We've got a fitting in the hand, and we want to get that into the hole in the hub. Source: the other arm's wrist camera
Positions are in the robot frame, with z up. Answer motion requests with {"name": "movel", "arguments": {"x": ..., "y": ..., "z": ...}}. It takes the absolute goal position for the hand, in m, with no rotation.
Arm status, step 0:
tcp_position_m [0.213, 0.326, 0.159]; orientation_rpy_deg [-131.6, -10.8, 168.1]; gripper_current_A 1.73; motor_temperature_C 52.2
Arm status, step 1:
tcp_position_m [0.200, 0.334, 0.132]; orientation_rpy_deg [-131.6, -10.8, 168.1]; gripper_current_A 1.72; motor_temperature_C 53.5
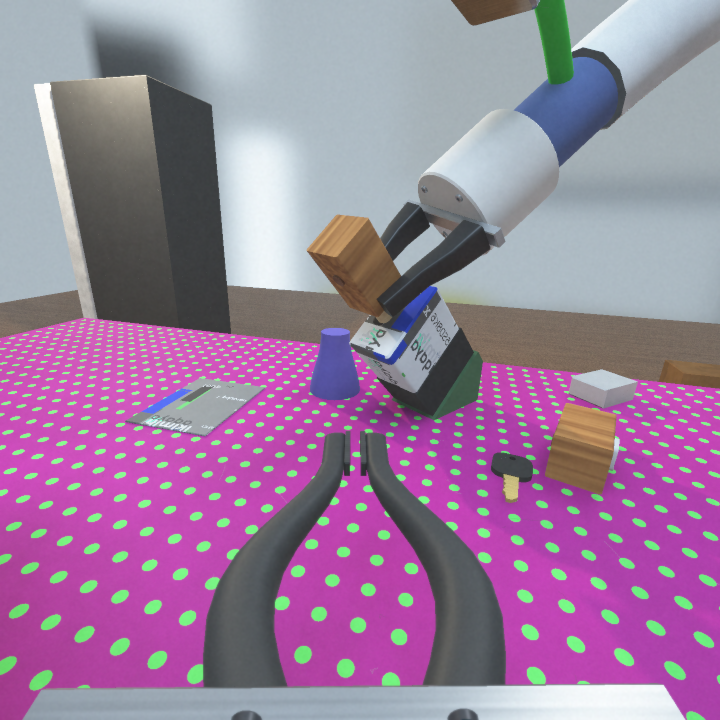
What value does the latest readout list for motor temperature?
53.5 C
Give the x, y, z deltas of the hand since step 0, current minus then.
[-0.013, 0.008, -0.027]
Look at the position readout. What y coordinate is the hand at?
0.334 m
